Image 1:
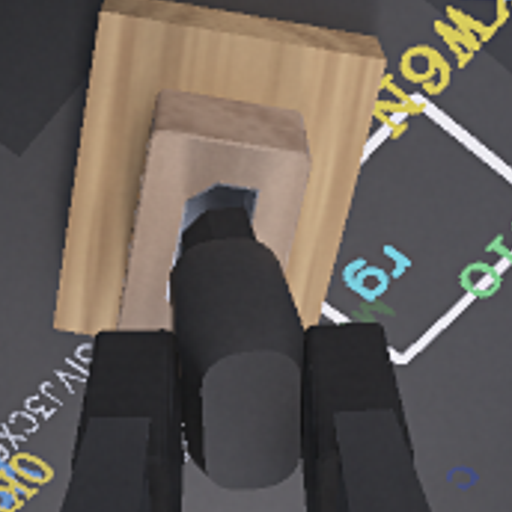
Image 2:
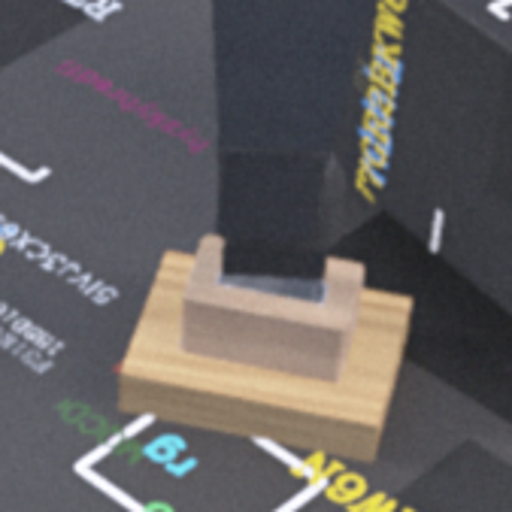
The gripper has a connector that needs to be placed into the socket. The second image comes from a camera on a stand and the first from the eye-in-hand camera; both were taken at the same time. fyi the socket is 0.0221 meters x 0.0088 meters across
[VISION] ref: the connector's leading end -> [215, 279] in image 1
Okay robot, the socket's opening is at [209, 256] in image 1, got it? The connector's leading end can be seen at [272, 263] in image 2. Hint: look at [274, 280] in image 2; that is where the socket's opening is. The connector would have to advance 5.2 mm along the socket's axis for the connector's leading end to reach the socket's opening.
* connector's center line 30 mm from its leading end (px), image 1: [250, 415]
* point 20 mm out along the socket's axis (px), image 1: [207, 337]
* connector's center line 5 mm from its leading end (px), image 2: [274, 247]
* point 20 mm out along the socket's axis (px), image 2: [281, 206]
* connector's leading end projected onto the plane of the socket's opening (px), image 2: [270, 282]
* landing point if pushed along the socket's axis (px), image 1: [215, 260]
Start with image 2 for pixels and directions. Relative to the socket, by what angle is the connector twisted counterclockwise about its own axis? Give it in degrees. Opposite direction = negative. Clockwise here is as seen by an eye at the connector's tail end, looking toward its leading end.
12
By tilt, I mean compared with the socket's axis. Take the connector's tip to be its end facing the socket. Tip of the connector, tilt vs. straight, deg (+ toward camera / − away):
-8°
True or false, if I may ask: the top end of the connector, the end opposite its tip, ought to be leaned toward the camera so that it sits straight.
False
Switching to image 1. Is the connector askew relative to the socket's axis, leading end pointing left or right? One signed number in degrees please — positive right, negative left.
-8
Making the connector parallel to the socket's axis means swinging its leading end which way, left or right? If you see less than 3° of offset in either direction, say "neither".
right
